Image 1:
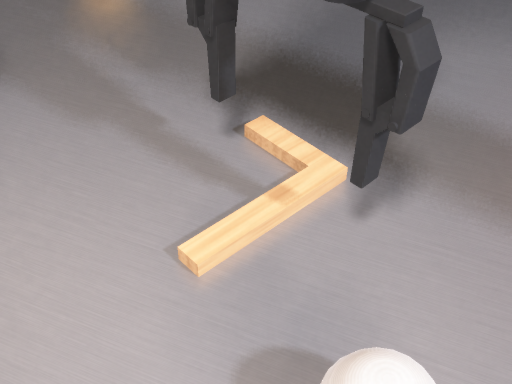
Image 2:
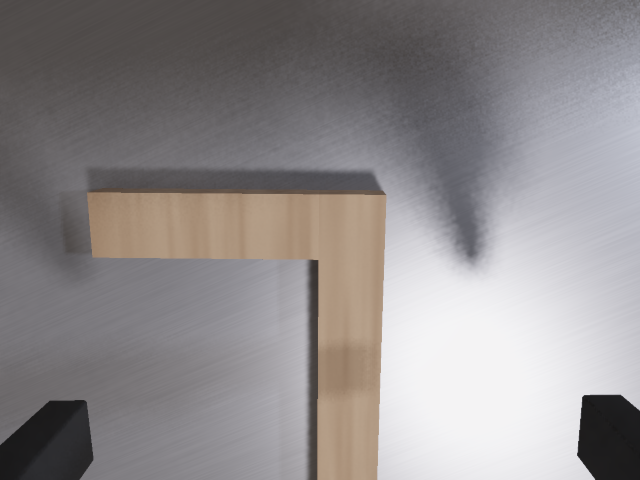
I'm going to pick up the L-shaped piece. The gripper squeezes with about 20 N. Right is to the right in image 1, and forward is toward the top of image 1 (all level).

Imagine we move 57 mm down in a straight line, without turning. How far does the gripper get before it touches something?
About 51 mm
